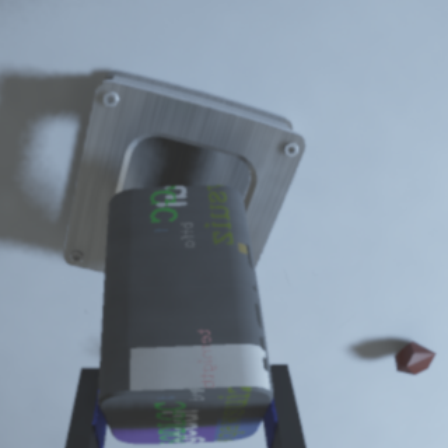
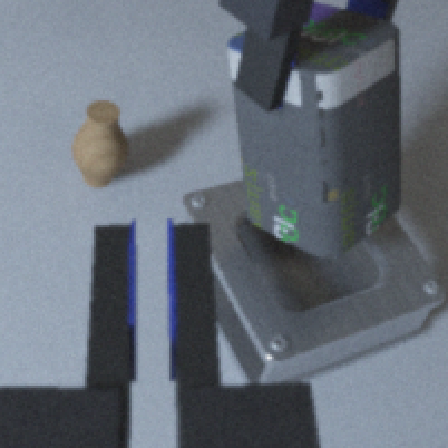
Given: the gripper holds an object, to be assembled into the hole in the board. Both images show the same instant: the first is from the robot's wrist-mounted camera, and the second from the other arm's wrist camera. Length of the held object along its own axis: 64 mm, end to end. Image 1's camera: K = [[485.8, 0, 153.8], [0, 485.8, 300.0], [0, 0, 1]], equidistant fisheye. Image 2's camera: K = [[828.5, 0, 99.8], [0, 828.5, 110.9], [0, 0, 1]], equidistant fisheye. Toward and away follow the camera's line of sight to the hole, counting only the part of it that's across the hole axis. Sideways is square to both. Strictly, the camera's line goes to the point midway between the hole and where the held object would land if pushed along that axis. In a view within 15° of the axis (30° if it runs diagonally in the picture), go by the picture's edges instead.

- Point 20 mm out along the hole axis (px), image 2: [327, 210]
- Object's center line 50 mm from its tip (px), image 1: [183, 371]
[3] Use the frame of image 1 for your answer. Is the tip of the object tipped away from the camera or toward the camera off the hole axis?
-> Toward
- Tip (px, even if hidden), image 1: [176, 230]
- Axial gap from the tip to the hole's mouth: 17 mm
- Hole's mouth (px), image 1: [181, 203]
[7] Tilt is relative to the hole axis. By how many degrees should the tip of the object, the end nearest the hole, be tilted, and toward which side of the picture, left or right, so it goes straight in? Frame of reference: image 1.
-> 1.8° to the right
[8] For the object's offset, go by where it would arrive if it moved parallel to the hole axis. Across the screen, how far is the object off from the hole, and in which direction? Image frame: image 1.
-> 2 mm to the left
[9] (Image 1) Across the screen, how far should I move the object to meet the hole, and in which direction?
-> 2 mm to the right
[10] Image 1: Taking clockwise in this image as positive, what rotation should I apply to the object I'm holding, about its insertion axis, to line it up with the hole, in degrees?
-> +17.4°
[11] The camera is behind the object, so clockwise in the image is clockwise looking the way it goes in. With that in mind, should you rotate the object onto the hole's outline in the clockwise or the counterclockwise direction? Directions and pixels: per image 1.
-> Rotate it in the clockwise direction.
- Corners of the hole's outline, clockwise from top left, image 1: [136, 132], [258, 165], [219, 266], [110, 239]
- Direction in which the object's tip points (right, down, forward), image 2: [0.18, 0.87, 0.46]
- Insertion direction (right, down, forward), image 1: [0.04, -0.59, 0.80]
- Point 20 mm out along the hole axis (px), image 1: [182, 229]
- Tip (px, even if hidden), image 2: [324, 210]
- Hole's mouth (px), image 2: [312, 247]
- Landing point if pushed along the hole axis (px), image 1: [176, 208]
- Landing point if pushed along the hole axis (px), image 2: [311, 241]
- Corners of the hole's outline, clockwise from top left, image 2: [232, 217], [333, 189], [393, 277], [288, 313]
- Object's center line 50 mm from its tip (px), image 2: [316, 76]
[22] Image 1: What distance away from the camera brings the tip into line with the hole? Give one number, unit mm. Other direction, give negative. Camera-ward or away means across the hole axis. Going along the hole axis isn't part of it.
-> -2
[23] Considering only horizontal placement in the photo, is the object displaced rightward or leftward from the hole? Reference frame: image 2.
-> It's displaced leftward.
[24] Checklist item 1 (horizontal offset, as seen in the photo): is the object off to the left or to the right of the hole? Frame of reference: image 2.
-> Left
